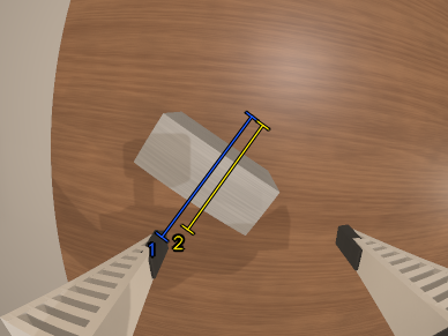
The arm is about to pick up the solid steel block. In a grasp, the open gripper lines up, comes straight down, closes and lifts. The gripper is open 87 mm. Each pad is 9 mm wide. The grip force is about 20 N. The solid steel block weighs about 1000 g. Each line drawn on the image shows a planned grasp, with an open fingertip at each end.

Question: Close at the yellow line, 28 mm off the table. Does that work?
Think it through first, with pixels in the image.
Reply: Open fingertips: (187, 229) and (262, 125)
Way in: clear.
The fingers overlap it by 21 mm from their tips.
Width at the pads: 33 mm
Once gripped, the pads press on it head-on.
Weight: about 1000 g
Center of mass: (209, 167), 12 mm horizontally from the middle of where it's gripped
The pads can hold that.
Answer: Yes
